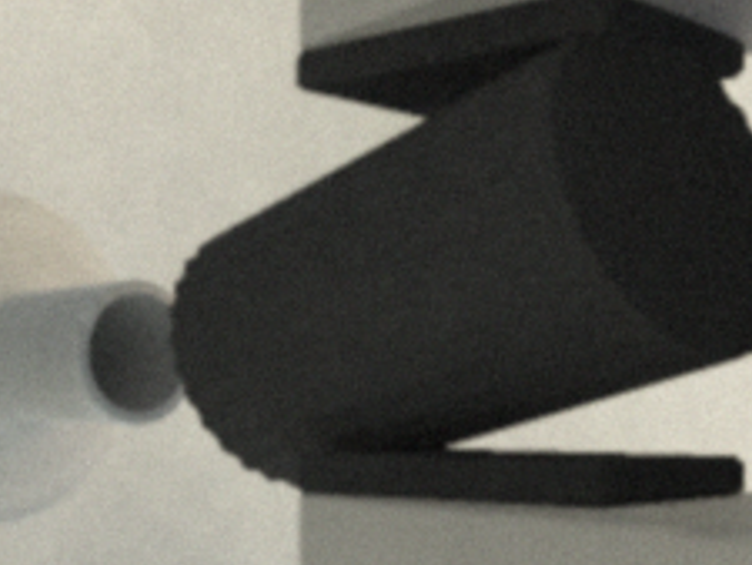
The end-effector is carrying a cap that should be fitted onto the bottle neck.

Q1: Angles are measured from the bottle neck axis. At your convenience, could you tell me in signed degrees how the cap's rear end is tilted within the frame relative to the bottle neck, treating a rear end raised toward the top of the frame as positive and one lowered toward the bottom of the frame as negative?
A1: +16.3°
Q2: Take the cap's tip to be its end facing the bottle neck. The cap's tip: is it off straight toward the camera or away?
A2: Toward, by 4.7°.
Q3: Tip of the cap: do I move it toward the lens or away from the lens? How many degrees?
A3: Away from the lens, 4.7°
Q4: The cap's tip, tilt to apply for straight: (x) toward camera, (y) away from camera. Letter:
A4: y
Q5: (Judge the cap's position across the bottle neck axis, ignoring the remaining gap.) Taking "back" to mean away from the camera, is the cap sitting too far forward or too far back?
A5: too far back
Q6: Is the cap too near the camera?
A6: No
